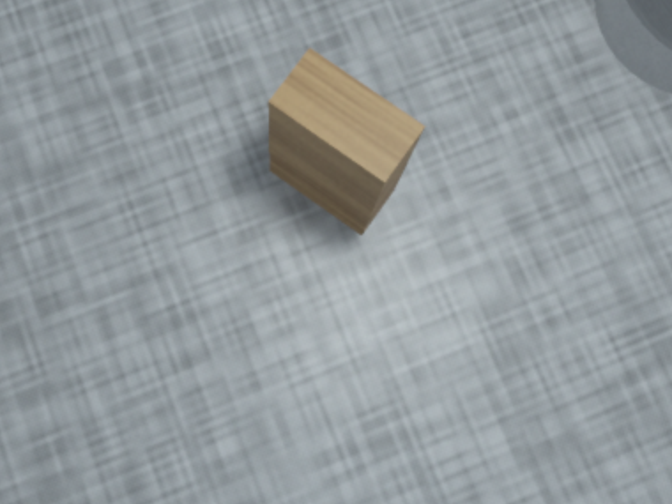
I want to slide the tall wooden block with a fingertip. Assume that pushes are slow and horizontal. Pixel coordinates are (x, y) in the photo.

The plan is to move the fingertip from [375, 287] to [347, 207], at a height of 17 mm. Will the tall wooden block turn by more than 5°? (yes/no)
yes
